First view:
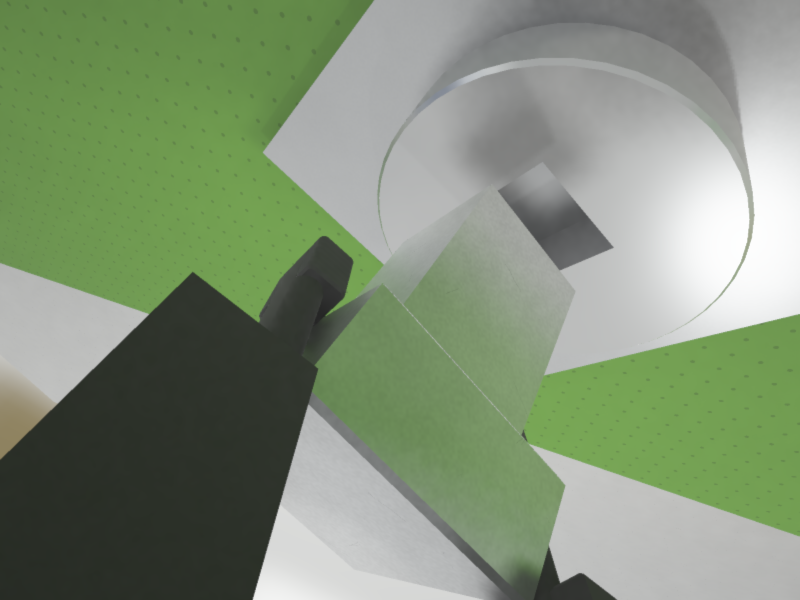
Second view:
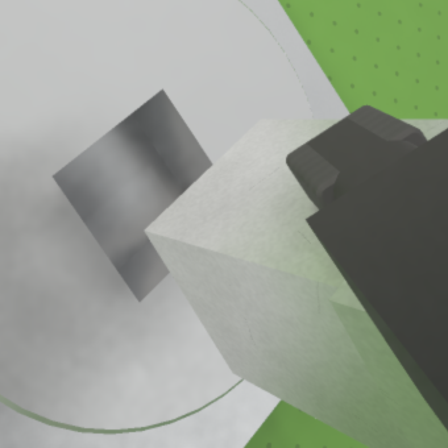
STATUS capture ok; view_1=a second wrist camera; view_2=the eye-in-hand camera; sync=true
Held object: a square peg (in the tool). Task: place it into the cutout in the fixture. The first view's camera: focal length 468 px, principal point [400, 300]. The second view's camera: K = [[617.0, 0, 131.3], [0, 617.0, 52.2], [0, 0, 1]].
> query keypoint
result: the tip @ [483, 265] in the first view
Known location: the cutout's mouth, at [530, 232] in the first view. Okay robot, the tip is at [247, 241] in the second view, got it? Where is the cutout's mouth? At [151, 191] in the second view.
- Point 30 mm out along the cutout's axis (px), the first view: [508, 303]

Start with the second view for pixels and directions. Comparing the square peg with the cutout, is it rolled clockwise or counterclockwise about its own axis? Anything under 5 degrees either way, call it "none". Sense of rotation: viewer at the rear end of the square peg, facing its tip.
none
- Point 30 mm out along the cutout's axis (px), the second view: [225, 192]
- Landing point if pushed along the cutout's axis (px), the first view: [506, 205]

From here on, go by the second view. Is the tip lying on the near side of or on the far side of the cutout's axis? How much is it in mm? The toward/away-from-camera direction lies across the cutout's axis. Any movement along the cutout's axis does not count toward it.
Far side, 7.6 mm

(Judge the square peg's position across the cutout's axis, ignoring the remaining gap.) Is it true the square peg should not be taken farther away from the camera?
Yes
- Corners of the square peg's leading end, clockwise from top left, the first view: [403, 242], [492, 183], [575, 291], [476, 327]

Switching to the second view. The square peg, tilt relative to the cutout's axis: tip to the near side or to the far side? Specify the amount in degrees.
Near side, 6 degrees

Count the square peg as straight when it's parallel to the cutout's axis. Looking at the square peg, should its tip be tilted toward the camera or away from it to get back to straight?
away
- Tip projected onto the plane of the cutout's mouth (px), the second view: [179, 232]
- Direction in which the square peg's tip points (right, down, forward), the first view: [0.47, -0.62, 0.63]
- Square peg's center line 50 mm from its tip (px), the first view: [389, 416]
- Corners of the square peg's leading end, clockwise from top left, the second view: [143, 230], [260, 119], [332, 250], [232, 373]

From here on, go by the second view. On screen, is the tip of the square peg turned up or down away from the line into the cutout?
up

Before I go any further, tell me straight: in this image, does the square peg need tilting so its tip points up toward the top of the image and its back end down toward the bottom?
No

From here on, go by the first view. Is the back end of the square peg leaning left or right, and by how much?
Left, 7°

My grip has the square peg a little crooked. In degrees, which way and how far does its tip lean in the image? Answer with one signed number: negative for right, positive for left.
-7°
